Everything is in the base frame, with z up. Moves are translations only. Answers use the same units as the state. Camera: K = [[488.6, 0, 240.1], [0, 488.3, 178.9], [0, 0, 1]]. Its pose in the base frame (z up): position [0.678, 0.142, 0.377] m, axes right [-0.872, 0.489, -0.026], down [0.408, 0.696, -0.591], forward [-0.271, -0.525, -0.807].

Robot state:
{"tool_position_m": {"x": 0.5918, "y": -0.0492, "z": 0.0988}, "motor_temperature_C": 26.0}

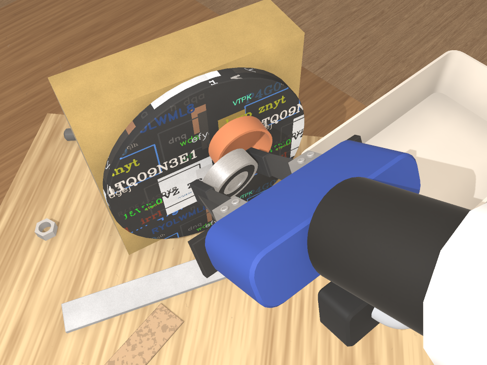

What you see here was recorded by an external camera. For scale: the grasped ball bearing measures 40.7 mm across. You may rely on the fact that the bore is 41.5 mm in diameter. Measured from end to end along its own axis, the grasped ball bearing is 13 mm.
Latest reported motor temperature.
26.0 C
